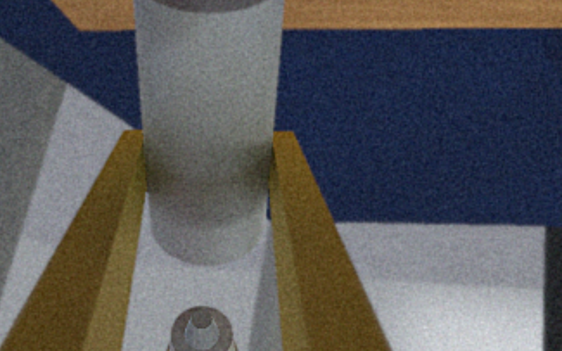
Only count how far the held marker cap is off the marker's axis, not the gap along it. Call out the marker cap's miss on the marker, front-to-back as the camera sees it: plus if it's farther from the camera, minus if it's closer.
+1.7 mm
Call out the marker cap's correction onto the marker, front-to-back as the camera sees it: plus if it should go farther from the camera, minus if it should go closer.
-1.7 mm
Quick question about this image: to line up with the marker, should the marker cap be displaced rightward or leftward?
It should be displaced leftward.
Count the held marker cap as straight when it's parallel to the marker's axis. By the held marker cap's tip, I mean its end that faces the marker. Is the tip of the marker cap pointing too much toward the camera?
Yes
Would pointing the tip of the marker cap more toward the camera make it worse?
Yes
